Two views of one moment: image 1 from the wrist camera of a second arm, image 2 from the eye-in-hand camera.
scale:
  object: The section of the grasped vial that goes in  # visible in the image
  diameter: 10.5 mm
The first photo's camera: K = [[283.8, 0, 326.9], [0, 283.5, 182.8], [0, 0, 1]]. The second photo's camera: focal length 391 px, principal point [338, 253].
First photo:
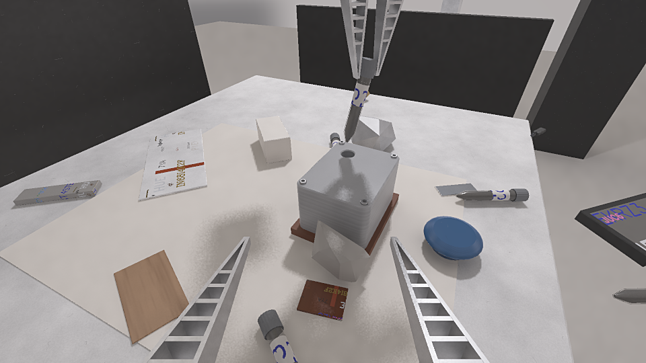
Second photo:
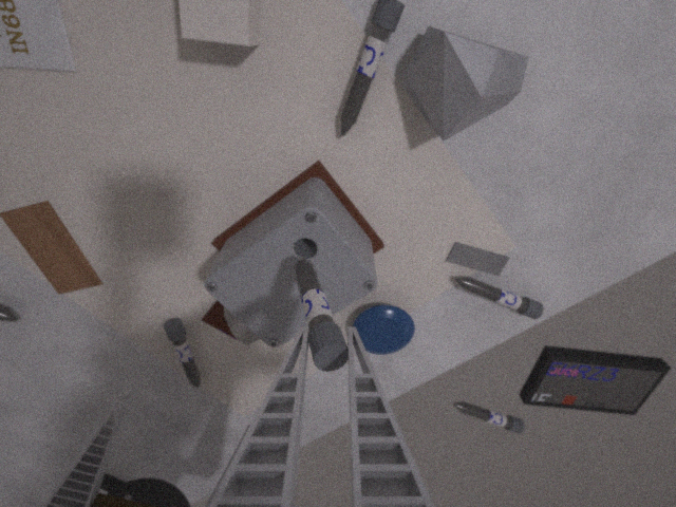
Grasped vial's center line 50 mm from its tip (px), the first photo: [362, 85]
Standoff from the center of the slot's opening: 11.5 mm
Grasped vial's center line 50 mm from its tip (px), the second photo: [320, 321]
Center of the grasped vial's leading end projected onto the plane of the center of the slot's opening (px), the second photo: [302, 248]
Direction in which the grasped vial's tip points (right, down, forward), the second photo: [-0.24, -0.49, 0.84]
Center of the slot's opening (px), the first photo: [347, 153]
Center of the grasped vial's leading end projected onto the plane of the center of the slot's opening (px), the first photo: [346, 153]

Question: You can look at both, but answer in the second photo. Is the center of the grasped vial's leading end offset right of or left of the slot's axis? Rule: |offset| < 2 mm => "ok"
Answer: ok

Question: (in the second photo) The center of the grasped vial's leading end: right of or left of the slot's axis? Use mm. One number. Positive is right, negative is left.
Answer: -1.5

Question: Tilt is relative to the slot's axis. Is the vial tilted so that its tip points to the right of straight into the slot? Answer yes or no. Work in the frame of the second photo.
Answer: no

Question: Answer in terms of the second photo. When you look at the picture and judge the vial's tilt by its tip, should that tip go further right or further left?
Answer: The tip should go further right.
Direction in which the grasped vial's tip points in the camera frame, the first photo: [-0.22, 0.83, 0.51]
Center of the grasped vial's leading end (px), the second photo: [300, 259]
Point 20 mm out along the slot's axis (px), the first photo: [348, 133]
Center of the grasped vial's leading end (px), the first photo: [346, 142]
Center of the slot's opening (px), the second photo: [305, 249]
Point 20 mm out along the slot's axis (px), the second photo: [302, 269]

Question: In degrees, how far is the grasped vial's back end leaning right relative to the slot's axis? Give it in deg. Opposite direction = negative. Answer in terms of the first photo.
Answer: +12.0

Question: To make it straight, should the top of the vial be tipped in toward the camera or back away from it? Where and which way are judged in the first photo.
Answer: It should be tipped 6.6 degrees in toward the camera.

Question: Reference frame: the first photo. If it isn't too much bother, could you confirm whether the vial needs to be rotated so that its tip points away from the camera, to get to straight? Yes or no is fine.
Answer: Yes
